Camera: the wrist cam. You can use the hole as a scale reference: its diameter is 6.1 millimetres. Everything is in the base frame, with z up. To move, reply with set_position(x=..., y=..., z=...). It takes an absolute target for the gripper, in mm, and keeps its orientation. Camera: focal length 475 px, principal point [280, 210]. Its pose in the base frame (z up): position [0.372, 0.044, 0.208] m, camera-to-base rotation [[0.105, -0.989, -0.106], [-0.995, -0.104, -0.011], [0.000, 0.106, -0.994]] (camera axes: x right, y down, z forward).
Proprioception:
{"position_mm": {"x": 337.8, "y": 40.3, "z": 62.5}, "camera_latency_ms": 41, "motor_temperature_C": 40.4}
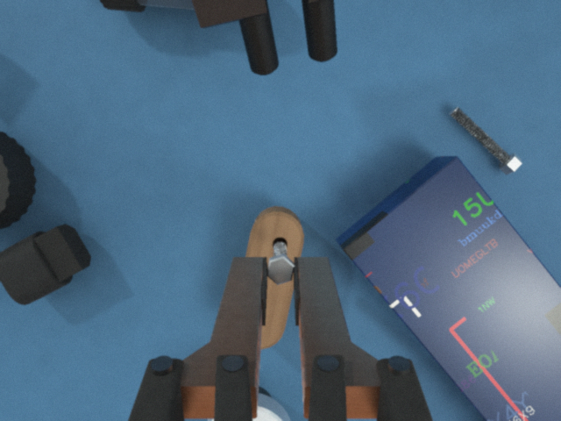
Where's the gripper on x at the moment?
337.8
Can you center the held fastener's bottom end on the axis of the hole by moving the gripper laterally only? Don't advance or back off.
set_position(x=337.4, y=40.3, z=62.5)
